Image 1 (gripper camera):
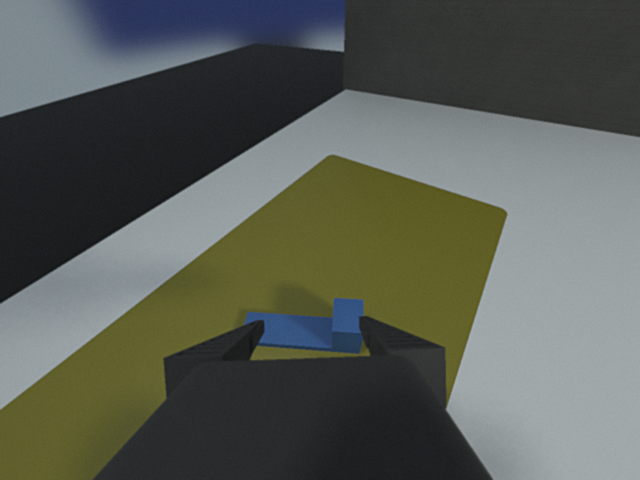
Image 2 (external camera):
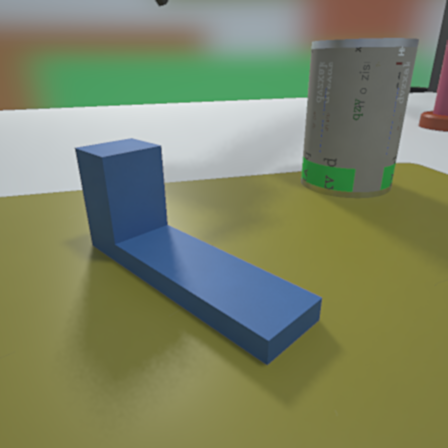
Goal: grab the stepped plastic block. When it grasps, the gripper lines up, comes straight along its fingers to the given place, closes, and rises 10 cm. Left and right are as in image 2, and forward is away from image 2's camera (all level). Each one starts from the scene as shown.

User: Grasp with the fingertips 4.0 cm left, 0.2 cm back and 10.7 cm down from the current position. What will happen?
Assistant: It's held firmly, and lifts cleanly.

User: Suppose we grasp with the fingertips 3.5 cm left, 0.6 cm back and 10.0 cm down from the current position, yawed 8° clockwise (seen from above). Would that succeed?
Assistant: Yes.

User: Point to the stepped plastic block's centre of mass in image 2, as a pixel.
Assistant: (154, 226)

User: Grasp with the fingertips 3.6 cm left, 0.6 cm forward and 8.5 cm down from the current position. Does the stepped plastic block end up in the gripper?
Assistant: No

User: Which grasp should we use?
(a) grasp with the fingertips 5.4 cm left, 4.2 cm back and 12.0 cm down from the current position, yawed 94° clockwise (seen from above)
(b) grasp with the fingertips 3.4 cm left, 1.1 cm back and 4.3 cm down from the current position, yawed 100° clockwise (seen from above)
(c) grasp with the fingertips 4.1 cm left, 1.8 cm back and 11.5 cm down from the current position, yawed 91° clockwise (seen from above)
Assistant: (c)

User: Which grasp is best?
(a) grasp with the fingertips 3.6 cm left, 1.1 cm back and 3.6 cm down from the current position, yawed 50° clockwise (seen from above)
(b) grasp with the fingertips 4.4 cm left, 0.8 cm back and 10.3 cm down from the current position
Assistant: (b)
